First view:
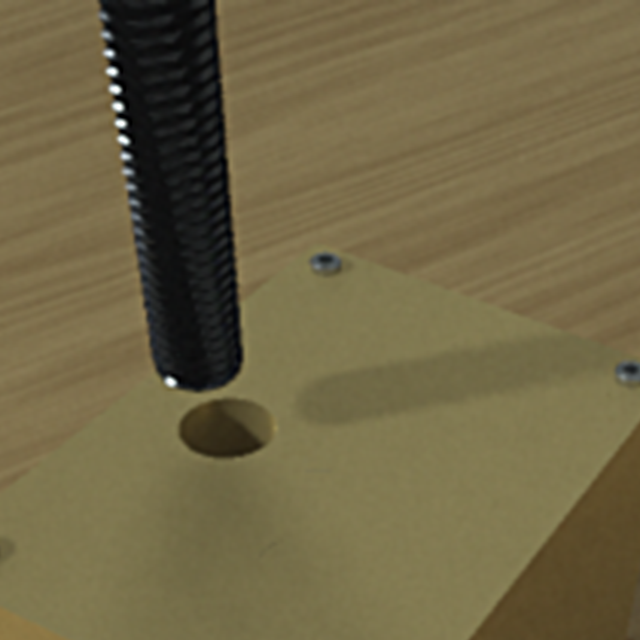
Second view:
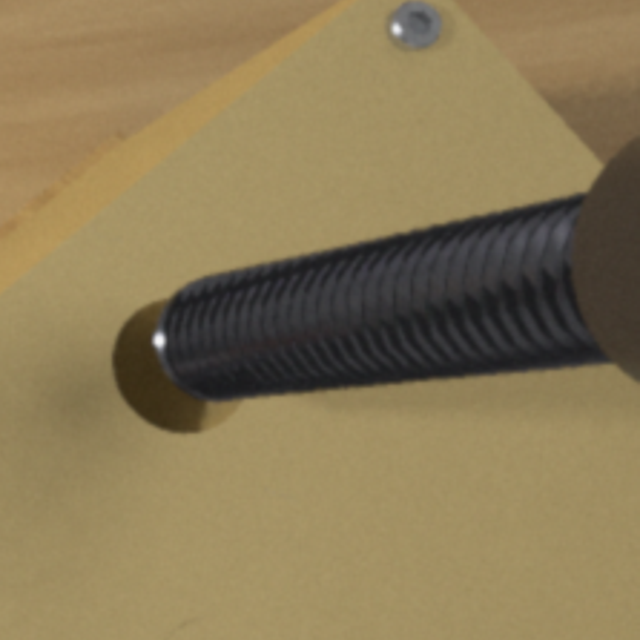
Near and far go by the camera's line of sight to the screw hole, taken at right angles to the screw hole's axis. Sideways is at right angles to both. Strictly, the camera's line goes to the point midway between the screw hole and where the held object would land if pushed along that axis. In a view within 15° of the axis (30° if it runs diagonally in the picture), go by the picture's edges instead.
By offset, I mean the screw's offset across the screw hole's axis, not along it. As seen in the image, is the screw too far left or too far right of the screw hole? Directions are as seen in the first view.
Too far left
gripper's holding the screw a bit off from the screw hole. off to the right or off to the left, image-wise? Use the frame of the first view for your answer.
to the left
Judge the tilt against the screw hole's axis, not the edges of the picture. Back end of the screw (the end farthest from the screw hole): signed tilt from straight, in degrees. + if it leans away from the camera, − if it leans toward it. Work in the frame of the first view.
-8°
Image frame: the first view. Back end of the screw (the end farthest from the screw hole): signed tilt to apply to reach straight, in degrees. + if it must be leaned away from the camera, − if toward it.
8°
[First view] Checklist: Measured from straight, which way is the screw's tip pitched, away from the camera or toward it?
The tip is pitched 8° away from the camera.
